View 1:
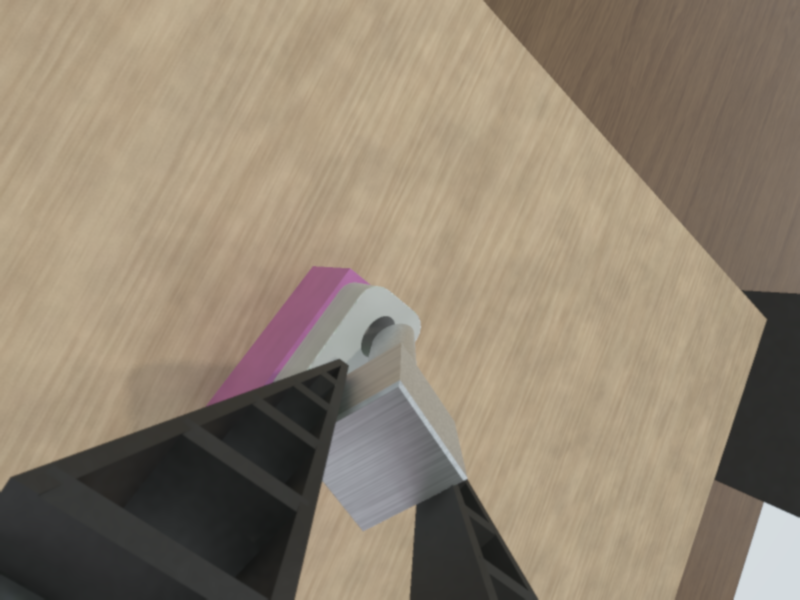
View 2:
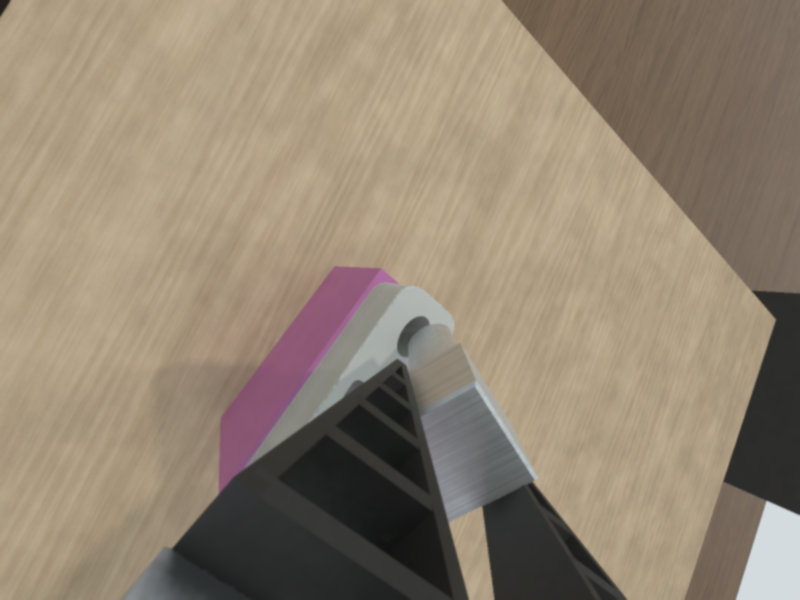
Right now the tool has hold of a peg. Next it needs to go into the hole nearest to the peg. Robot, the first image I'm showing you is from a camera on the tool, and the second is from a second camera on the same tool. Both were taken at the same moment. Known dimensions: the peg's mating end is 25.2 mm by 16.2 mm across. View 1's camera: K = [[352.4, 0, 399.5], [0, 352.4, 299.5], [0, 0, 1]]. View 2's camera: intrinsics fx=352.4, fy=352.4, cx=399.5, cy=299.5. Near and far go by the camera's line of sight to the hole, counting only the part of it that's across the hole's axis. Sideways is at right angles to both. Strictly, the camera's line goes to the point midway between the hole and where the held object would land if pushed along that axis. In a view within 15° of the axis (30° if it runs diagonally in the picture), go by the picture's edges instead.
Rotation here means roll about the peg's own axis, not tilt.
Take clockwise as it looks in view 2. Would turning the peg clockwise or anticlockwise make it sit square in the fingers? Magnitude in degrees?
17 degrees anticlockwise

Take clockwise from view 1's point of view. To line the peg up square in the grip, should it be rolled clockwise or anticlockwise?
Anticlockwise
